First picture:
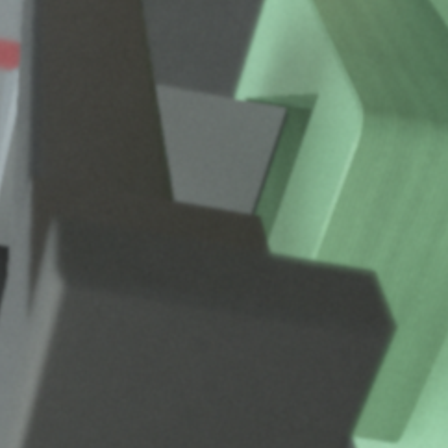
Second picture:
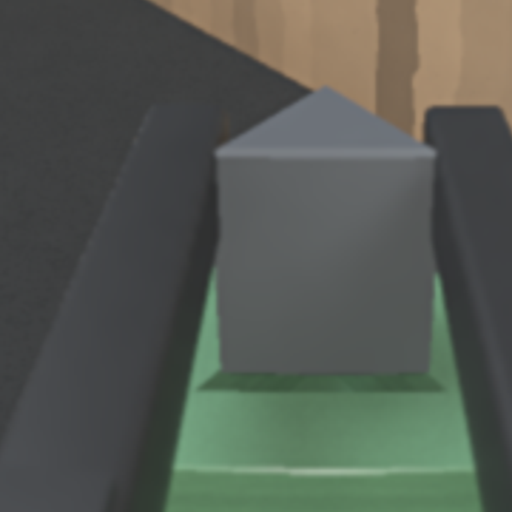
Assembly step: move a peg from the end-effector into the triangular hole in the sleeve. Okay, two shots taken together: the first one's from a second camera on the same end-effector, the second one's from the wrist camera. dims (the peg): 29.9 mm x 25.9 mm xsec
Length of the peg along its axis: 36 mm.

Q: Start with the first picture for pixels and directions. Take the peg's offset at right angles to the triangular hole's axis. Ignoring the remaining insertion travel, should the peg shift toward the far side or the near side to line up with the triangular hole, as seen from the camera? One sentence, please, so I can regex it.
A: It should shift toward the far side.
